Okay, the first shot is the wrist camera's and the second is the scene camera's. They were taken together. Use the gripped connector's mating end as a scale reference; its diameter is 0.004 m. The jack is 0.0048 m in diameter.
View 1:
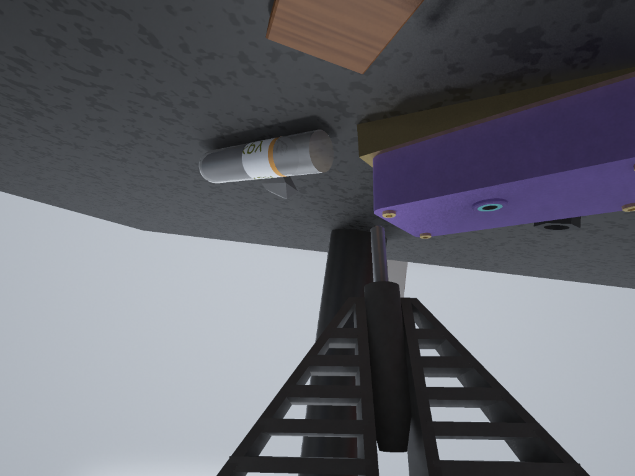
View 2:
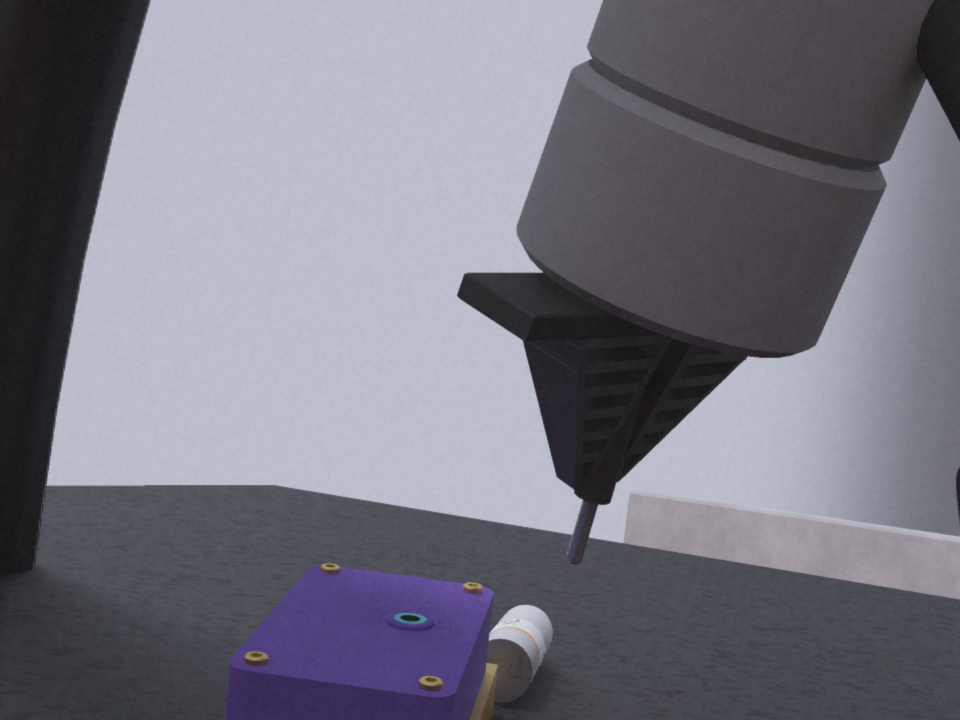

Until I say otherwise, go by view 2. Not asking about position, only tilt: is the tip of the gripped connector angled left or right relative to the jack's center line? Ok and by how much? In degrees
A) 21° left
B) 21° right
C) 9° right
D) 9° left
D
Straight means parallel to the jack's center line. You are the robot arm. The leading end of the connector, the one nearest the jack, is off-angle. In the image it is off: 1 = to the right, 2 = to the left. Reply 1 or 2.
2
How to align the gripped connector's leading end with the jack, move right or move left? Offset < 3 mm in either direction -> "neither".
left
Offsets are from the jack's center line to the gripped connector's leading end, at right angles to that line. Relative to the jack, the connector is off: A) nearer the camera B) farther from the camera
B
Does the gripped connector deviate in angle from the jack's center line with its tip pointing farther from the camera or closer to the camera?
farther
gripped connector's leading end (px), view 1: (377, 227)
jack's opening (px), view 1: (489, 207)
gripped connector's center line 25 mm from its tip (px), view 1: (383, 312)
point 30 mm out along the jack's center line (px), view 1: (499, 296)
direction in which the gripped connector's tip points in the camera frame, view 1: [0.01, -0.90, 0.44]
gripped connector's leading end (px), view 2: (573, 561)
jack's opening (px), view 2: (410, 618)
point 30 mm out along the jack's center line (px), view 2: (422, 494)
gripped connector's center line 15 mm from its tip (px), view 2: (589, 507)
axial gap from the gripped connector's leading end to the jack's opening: 12.0 mm
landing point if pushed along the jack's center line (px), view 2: (567, 608)
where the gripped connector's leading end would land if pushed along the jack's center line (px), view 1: (376, 189)
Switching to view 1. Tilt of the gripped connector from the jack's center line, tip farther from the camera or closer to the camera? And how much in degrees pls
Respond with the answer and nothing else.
11° farther
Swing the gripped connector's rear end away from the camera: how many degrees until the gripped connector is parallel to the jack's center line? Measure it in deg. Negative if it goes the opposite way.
11
